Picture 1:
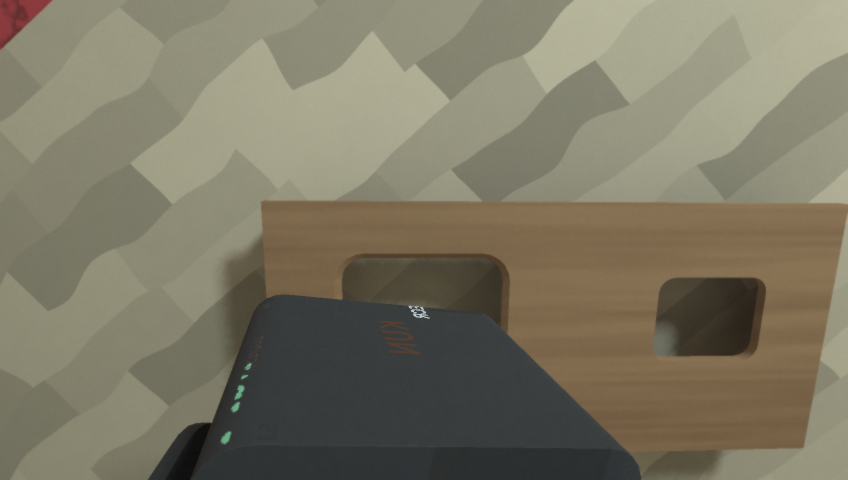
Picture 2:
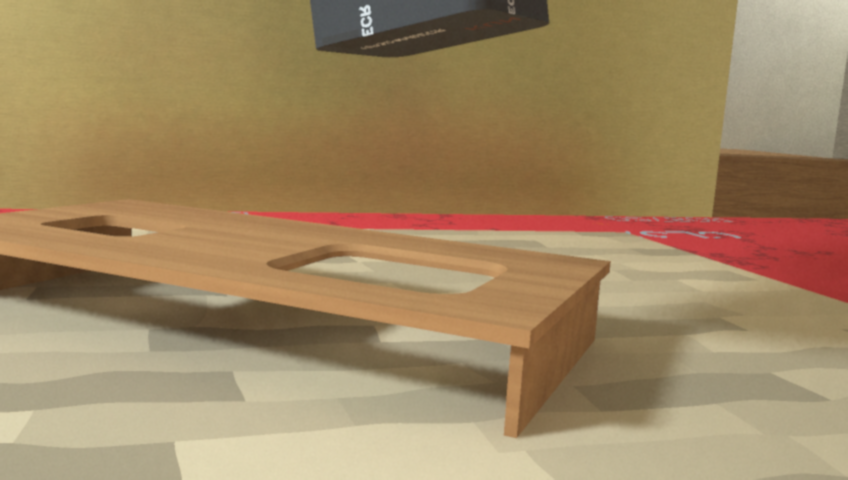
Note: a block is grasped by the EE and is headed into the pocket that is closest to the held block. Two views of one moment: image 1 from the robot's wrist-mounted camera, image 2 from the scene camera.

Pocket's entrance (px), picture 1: [422, 322]
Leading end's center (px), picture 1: [372, 394]
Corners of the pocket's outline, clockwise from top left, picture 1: [339, 259], [505, 259], [499, 380], [343, 382]
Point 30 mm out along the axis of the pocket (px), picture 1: [426, 361]
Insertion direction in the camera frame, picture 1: [-0.05, -0.19, 0.98]
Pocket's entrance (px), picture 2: [390, 265]
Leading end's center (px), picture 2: [433, 36]
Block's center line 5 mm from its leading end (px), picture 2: [431, 16]
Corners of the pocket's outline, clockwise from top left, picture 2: [261, 265], [342, 243], [508, 265], [453, 295]
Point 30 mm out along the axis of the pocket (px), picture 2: [395, 159]
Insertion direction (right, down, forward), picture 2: [-0.06, 0.98, 0.17]
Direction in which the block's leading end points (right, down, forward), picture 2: [0.11, 0.99, 0.09]
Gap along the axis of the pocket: 63 mm
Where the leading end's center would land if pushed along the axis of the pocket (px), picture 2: [419, 277]
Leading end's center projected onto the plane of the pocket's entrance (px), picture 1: [385, 298]
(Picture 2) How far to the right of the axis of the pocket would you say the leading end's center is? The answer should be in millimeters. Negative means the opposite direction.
8
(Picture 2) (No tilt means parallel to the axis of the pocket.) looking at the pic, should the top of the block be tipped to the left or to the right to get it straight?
right
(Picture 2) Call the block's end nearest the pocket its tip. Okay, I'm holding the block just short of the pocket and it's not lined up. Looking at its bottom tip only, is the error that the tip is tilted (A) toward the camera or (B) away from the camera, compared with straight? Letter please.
A
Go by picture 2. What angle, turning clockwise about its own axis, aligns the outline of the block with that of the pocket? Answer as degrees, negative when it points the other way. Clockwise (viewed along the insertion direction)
-10
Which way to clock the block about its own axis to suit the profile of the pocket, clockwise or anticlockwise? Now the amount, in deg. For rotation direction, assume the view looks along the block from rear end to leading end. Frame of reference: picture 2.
10° anticlockwise
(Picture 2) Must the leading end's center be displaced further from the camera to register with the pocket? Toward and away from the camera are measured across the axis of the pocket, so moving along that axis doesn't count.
Yes
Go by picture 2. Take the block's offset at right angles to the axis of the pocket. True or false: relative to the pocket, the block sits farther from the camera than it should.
False
